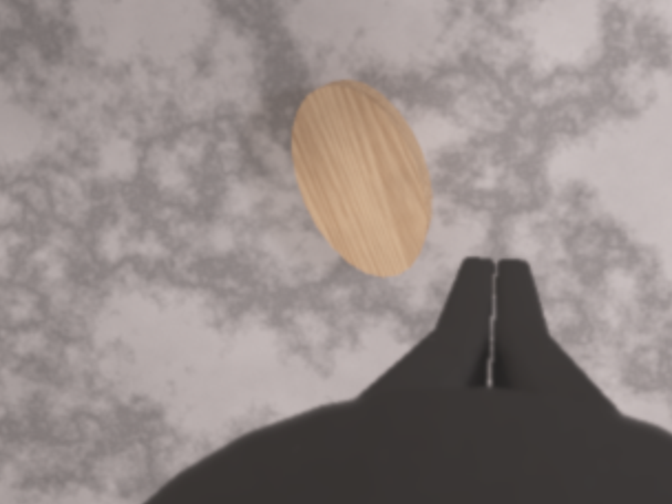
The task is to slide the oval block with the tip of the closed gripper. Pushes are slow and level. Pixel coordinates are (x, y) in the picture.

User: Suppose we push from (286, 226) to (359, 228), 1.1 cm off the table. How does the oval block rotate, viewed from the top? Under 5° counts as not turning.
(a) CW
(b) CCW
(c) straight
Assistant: b
